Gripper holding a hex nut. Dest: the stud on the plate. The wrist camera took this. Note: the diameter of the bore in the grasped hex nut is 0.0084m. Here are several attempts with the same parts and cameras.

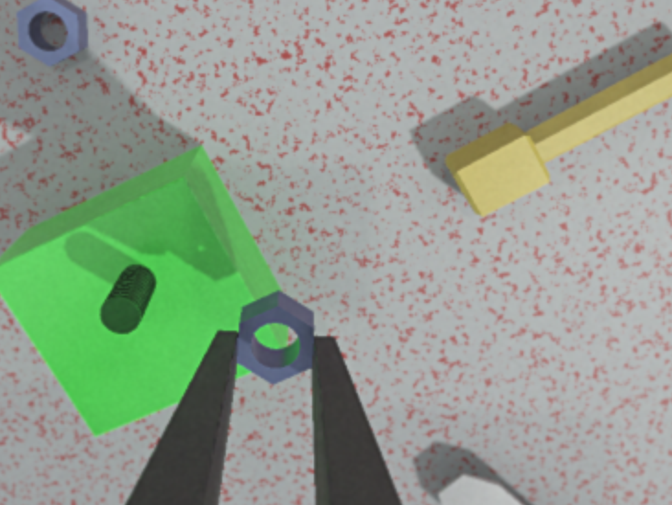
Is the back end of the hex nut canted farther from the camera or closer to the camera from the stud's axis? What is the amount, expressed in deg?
Closer, 4 degrees
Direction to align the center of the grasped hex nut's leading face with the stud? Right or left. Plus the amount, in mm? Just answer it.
Left, 27.9 mm
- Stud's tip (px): (119, 316)

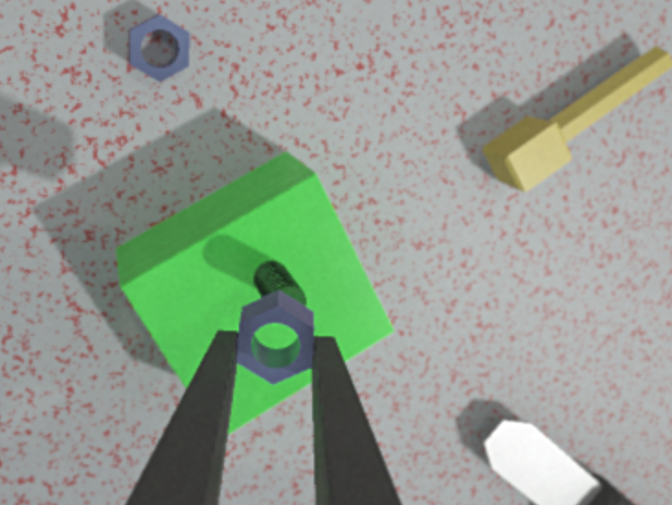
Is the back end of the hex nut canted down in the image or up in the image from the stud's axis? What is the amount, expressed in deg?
0 degrees
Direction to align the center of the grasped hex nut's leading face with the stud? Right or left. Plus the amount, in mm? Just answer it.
Right, 5.7 mm
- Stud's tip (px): (288, 304)

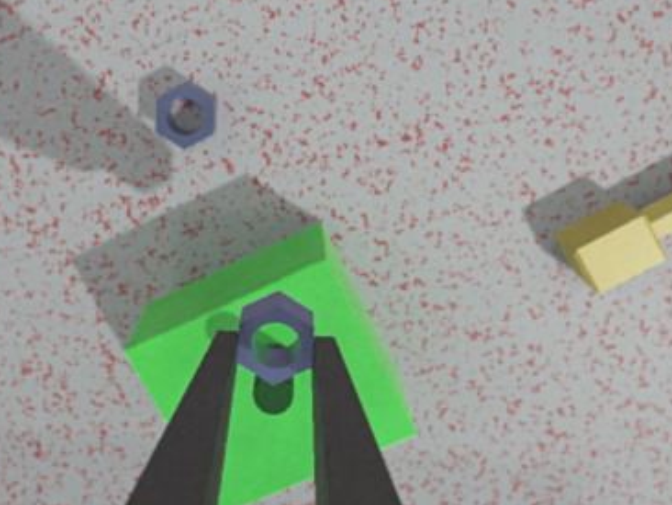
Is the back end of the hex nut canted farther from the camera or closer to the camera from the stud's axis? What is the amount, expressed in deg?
0 degrees
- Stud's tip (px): (273, 397)

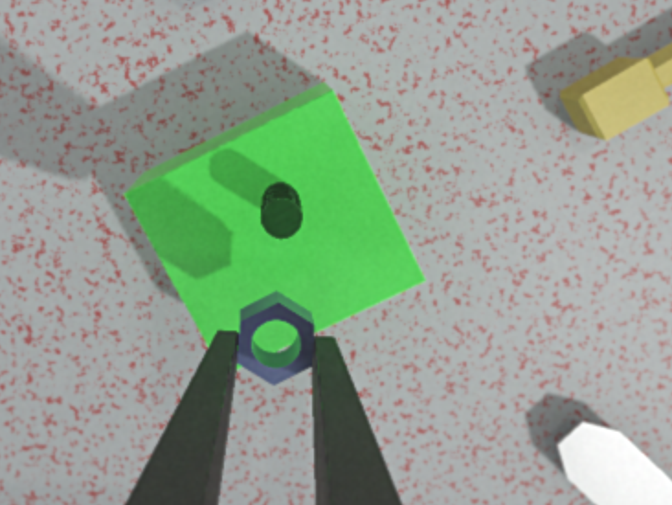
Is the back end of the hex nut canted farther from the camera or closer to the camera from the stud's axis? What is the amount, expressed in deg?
Closer, 3 degrees
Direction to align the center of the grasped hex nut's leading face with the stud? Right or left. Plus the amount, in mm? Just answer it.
Right, 2.0 mm
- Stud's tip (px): (281, 219)

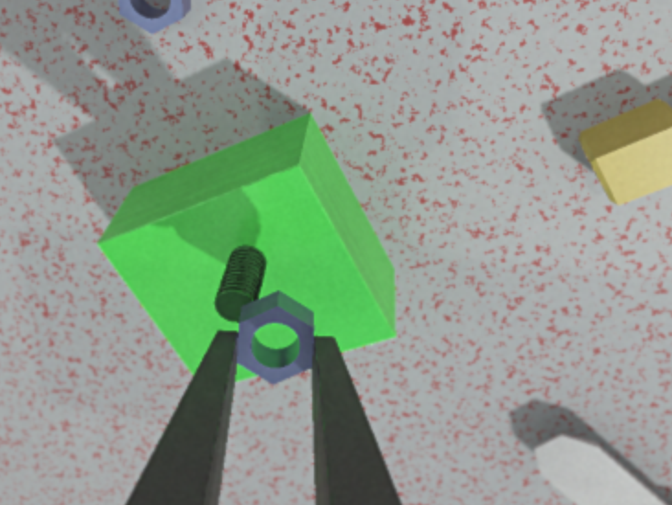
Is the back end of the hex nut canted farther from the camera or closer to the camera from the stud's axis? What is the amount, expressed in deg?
Closer, 16 degrees
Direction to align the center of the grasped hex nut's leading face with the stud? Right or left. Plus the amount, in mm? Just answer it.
Left, 8.2 mm
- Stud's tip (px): (234, 307)

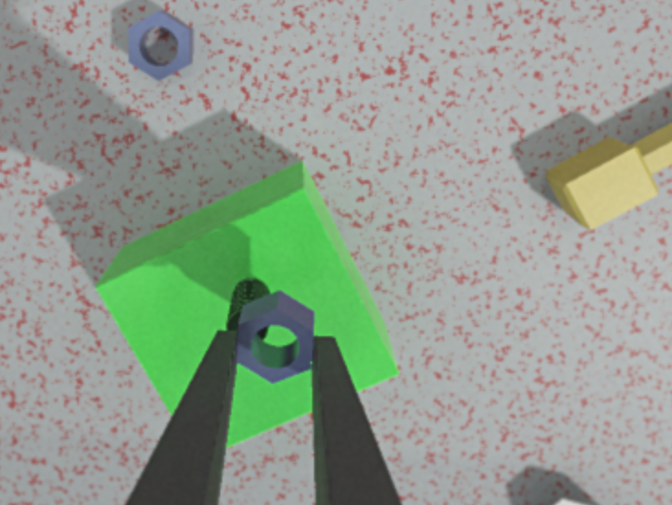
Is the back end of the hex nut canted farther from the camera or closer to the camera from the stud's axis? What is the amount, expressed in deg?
Farther, 5 degrees
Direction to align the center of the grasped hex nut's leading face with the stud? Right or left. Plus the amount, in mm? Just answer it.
Left, 5.5 mm
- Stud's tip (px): (247, 328)

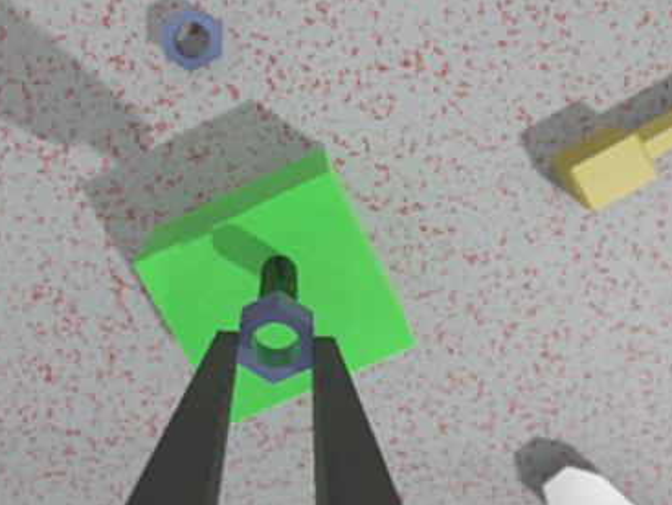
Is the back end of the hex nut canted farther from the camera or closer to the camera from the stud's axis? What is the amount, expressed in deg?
0 degrees
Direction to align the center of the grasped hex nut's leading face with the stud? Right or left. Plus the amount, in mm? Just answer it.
0.0 mm
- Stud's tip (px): (277, 299)
